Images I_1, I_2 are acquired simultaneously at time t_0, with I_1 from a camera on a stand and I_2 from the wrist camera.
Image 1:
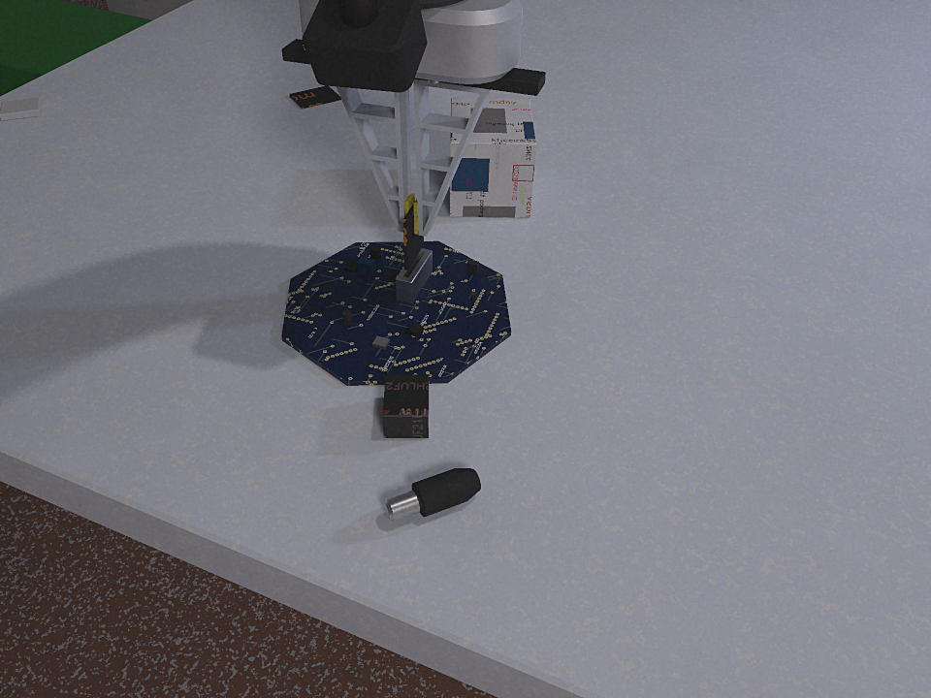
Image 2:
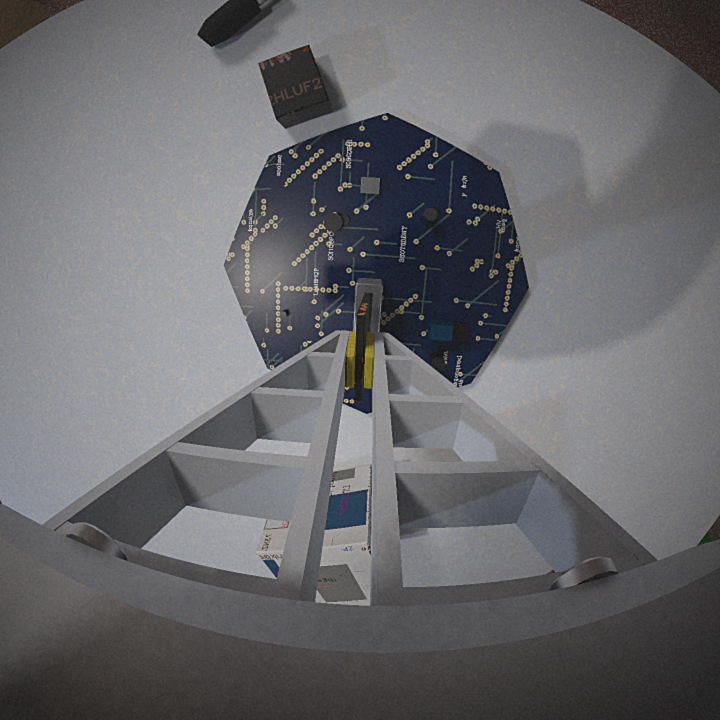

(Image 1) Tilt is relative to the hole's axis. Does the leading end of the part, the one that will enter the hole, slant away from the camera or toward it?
away
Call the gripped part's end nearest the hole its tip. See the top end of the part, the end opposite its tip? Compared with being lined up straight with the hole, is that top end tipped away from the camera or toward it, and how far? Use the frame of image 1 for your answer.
Toward the camera, 2.6 degrees.
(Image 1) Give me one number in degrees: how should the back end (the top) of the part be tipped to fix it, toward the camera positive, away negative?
-2.6°
